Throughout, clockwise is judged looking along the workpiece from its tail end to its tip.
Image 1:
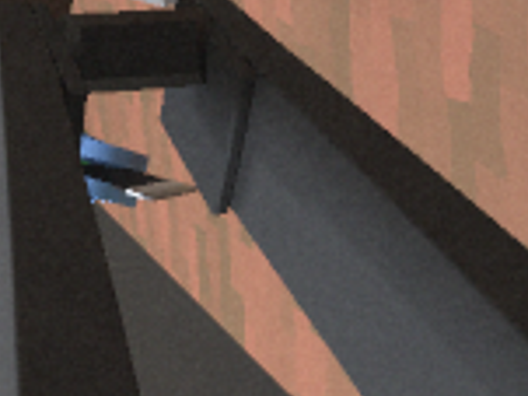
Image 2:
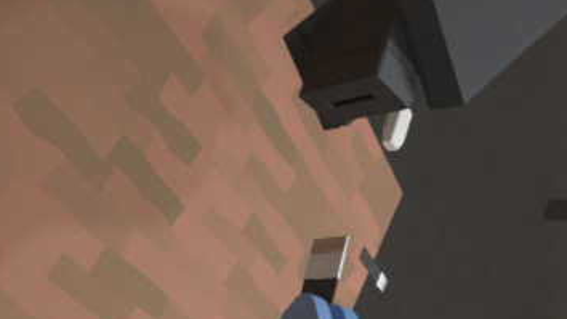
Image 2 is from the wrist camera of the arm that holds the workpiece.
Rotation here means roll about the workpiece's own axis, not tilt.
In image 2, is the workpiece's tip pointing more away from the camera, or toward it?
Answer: away
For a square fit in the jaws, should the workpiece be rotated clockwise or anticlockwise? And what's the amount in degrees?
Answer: 24° anticlockwise
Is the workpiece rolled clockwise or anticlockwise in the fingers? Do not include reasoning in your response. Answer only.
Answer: clockwise
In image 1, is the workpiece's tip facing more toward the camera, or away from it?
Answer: toward
